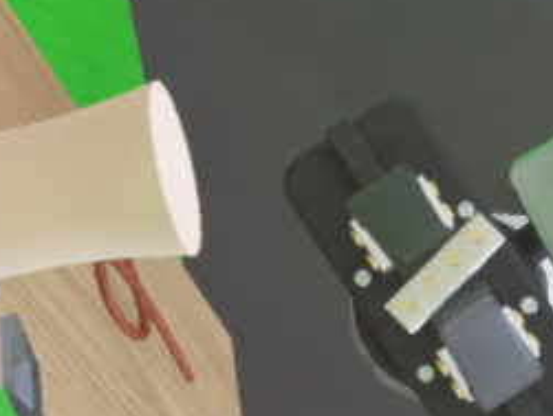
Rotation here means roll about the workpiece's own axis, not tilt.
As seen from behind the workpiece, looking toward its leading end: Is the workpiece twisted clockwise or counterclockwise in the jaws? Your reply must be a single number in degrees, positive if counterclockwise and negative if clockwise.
-12
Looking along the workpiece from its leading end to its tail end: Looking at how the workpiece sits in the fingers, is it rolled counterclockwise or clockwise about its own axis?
Counterclockwise
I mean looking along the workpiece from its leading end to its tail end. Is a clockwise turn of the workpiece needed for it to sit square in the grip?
Yes
